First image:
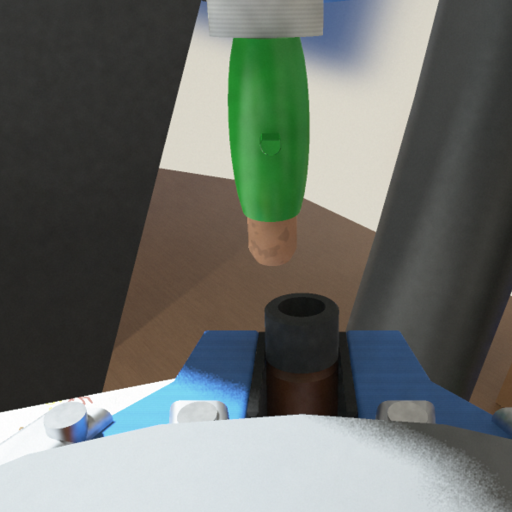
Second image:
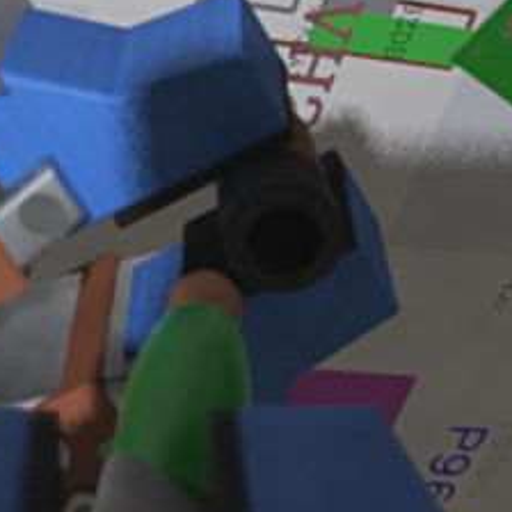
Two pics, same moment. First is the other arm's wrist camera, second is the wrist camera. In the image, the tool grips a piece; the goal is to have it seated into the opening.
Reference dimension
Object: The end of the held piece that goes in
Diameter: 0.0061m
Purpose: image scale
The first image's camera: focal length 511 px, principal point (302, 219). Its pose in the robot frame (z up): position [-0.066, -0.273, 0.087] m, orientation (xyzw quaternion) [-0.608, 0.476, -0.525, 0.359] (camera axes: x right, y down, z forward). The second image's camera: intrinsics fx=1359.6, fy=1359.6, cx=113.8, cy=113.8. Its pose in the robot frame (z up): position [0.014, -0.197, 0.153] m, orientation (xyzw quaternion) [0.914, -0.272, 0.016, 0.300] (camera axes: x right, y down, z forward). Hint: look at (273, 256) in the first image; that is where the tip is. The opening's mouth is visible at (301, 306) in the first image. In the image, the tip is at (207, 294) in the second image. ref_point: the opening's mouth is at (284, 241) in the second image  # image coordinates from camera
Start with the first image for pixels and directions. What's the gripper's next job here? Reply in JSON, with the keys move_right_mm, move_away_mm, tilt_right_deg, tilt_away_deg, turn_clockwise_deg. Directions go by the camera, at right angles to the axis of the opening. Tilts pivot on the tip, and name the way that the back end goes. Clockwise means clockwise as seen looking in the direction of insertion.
{"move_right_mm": 3.8, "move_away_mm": 6.5, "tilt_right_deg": 0, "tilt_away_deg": 11, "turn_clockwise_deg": 0}
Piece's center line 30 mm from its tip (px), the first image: (265, 5)
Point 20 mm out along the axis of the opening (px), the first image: (300, 171)
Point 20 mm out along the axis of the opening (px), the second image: (312, 352)
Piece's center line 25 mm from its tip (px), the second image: (169, 496)
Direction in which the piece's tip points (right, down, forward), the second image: [0.16, -0.43, 0.89]
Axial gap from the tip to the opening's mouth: 9.9 mm
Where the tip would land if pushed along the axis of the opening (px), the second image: (201, 243)
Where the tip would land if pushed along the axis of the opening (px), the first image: (274, 327)
